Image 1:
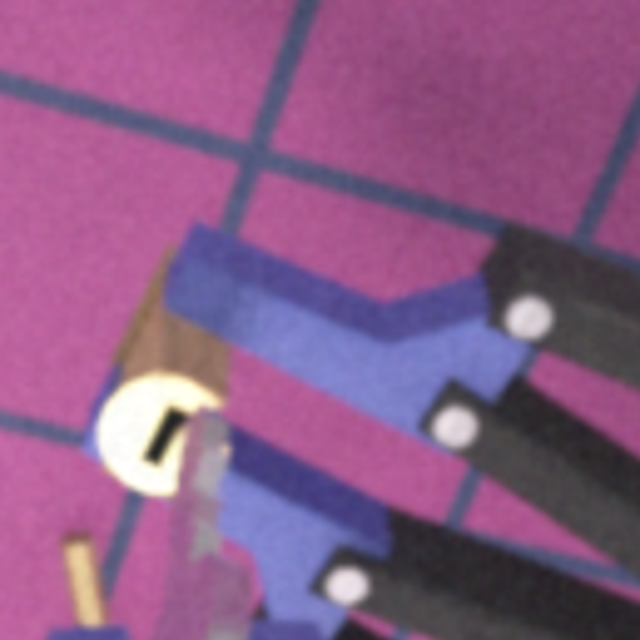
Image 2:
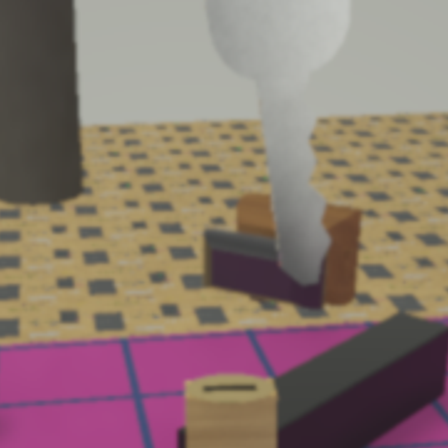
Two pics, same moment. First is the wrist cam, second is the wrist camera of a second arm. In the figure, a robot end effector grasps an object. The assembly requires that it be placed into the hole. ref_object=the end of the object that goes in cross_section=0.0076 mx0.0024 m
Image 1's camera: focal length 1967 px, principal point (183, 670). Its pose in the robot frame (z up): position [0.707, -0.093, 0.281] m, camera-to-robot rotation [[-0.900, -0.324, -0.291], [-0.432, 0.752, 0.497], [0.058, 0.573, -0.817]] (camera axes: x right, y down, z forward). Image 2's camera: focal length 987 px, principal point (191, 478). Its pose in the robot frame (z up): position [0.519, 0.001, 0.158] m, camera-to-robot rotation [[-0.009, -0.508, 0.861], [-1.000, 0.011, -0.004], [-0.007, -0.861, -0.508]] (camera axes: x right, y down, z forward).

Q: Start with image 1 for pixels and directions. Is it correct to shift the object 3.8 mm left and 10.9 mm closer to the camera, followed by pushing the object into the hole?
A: No. That move goes the wrong way. Tilt the object's back end 9° closer to the camera, pivoting on its leading end. Shift the object 3.8 mm left and 10.9 mm farther from the camera. Then slide it straight in.
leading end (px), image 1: (204, 413)
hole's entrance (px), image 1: (164, 436)
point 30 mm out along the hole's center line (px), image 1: (143, 574)
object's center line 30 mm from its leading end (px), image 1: (190, 612)
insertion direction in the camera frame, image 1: [0.06, -0.54, 0.84]
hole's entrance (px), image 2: (229, 388)
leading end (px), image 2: (309, 281)
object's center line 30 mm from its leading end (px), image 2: (283, 61)
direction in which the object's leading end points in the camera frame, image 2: [0.17, 0.87, 0.46]
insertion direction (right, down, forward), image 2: [0.02, 0.92, 0.40]
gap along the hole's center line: 16.1 mm
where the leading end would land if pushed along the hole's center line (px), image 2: (306, 386)
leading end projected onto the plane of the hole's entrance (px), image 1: (212, 347)
